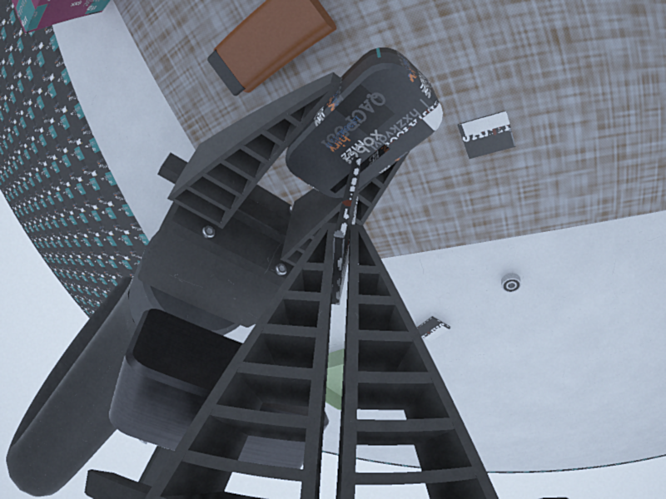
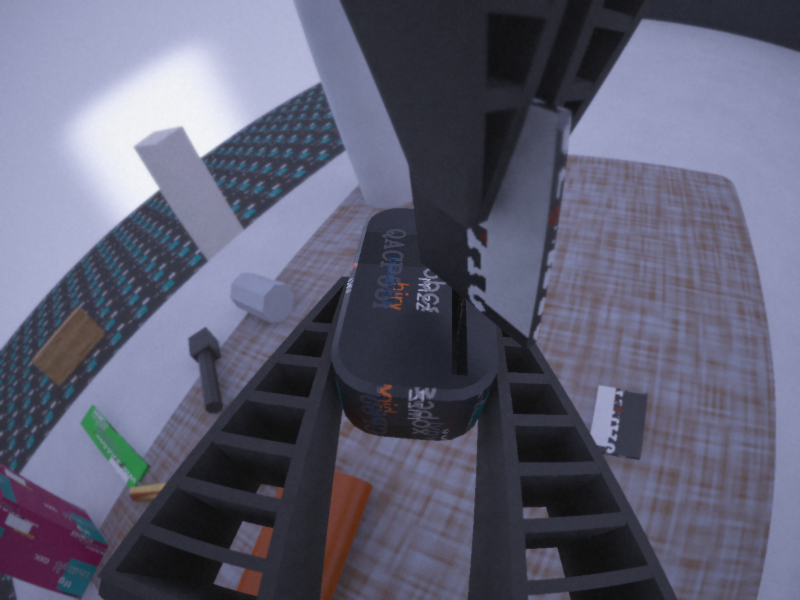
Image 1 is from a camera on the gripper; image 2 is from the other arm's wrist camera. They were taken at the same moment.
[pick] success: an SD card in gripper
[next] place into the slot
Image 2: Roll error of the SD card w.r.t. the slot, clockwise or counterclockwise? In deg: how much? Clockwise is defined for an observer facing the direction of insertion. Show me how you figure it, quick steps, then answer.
Across its leading end, its midline runs from (467, 302) to (478, 295)
Matched to the slot, that would run from (466, 299) to (480, 298)
So it's rolled about 40° counterclockwise
Answer: 40° counterclockwise
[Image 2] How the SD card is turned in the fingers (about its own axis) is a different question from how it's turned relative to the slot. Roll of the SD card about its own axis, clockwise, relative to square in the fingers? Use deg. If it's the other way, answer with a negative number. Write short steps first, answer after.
Across its leading end, its midline runs from (467, 302) to (478, 295)
Square in the fingers, that would run from (468, 302) to (478, 295)
So it's rolled about 0°
Answer: 0
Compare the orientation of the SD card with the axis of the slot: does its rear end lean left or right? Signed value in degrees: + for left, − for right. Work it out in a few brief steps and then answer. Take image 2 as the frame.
Leading end at (473, 298)
10 mm back along its center line: (473, 247)
If it were straight, that would be at (484, 247)
The difference has a component of 10.5 px left
At about 7.47 px/mm, that's 10.5 / 7.47 = 1.4 mm
Its rear end leans asin(1.4 / 10) = 8° that way, so its leading end points right
Answer: 8
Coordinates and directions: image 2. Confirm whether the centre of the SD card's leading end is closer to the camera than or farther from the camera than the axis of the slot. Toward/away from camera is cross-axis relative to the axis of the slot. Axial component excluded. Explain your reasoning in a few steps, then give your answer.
Image 2: leading end at (473, 298), slot at (459, 313)
Image 1: leading end at (354, 191), slot at (358, 170)
Let g be the gap along the axis, d the offset away from image 2's camera, and s the offset to the right in image 2
s ≈ 1.7 mm
In image 2 it looks 2.6 mm out along the axis: 0.67 g + 0.74 d - 0.01 s = 2.6
In image 1 it looks 6.5 mm out along the axis: 0.61 g - 0.48 d + 0.64 s = 6.5
Solving: g = 6.8 mm, d = -2.6 mm
Answer: Closer
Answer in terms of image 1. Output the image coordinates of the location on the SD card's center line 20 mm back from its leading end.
(344, 238)
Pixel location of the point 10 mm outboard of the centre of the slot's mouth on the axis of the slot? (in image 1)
(358, 191)
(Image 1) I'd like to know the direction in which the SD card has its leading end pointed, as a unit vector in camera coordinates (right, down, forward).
[0.16, -0.71, 0.68]
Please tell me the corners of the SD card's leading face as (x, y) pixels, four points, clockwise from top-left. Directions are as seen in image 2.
(420, 263), (430, 257), (536, 342), (525, 350)
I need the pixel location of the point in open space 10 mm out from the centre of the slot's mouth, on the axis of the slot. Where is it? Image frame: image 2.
(467, 269)
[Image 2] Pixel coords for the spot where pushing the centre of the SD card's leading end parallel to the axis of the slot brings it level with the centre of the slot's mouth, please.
(466, 327)
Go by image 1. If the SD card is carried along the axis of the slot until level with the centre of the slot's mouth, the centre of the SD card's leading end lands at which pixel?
(354, 177)
